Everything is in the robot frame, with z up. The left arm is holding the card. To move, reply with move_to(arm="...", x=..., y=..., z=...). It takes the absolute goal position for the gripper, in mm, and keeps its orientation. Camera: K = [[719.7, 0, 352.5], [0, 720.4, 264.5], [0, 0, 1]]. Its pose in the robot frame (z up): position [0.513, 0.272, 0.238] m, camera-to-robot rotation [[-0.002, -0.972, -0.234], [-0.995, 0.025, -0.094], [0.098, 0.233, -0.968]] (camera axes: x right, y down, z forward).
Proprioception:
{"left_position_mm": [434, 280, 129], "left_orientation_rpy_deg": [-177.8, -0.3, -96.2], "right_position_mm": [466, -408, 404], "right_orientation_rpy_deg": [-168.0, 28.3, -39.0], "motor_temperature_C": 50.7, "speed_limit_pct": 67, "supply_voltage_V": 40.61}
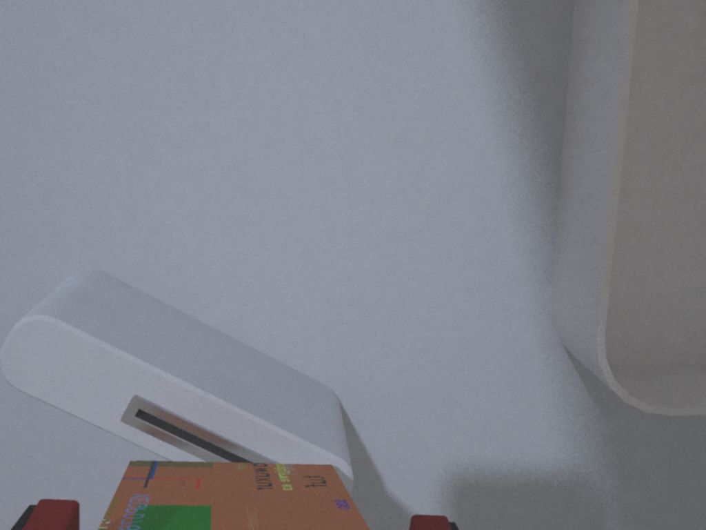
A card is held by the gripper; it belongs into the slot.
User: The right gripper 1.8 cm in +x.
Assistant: move_to(arm="right", x=484, y=-408, z=404)
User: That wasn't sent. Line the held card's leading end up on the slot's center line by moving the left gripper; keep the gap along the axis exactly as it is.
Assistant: move_to(arm="left", x=434, y=282, z=129)
